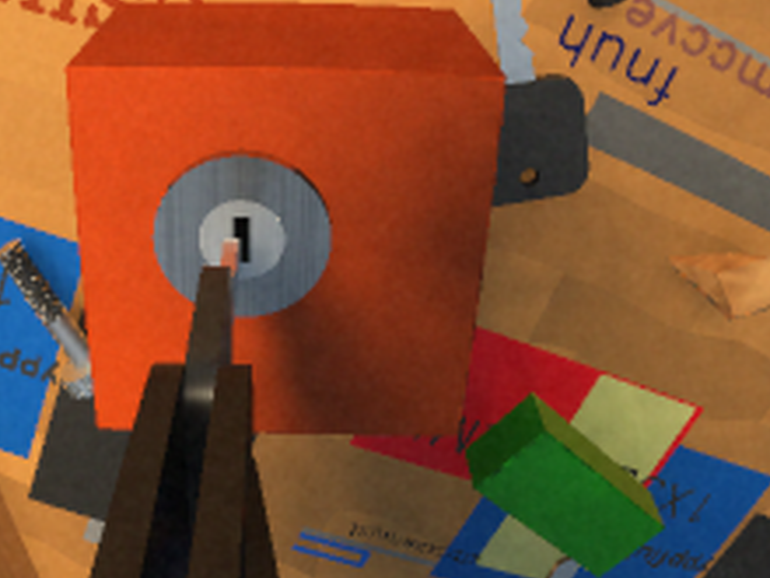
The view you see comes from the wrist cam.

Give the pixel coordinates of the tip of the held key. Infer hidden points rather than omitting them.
[232, 244]

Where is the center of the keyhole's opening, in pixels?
[241, 239]

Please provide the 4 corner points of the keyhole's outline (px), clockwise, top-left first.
[232, 217], [250, 217], [250, 261], [233, 261]

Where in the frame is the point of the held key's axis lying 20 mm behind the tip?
[223, 317]

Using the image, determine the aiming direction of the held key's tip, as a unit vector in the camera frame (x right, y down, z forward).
[0.02, -0.51, 0.86]

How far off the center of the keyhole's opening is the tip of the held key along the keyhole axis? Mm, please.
5 mm

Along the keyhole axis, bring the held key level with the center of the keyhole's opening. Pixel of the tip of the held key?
[234, 229]

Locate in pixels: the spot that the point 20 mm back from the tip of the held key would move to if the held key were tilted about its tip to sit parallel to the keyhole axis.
[223, 317]

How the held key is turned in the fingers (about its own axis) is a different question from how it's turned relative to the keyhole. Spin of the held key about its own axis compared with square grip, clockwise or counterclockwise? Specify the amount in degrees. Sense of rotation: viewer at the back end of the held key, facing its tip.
0.0°

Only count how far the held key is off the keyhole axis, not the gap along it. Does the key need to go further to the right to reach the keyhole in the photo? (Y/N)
Y

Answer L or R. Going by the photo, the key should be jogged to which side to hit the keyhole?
R

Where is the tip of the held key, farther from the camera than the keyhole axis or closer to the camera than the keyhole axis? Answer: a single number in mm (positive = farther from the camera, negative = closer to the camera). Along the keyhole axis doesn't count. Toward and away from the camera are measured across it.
-2
